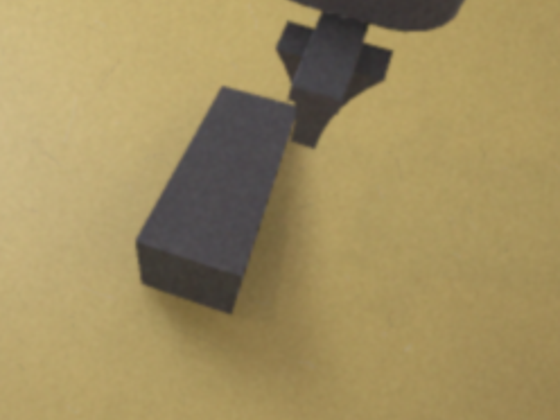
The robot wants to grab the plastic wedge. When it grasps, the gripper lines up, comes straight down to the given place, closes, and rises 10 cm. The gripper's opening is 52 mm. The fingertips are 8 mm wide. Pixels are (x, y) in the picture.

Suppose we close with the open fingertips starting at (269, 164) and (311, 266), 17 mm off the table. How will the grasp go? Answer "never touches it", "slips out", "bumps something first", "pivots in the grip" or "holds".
bumps something first
